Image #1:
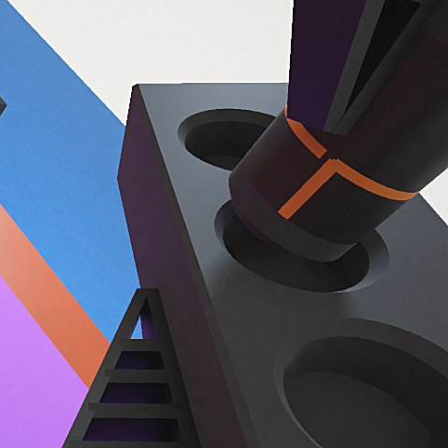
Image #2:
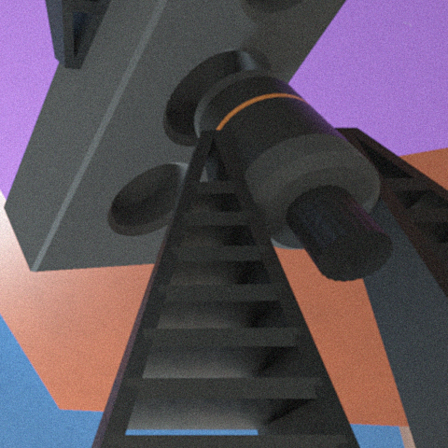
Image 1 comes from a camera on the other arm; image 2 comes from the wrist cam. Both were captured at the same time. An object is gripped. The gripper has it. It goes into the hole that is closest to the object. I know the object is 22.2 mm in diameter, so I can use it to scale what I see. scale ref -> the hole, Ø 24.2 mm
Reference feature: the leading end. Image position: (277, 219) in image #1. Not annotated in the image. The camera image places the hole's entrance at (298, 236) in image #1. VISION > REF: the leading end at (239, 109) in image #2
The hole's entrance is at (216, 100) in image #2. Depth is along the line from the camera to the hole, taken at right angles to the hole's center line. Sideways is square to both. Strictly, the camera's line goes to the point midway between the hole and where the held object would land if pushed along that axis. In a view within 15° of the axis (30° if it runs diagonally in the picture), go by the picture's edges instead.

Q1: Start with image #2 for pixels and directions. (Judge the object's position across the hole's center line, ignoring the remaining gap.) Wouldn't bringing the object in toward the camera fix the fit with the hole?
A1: Yes

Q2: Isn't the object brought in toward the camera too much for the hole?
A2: No

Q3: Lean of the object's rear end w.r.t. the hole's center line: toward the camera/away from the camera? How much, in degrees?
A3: Toward, 20 degrees

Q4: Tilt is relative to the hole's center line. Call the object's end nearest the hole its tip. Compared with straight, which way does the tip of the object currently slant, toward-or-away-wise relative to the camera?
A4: Away from the camera
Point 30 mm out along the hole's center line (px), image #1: (391, 52)
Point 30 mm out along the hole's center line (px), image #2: (303, 184)
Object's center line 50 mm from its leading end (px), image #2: (351, 252)
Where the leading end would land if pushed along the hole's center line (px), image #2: (231, 102)
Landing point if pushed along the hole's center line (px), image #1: (270, 235)

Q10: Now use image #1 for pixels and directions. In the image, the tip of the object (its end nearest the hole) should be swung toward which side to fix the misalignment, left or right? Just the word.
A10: right
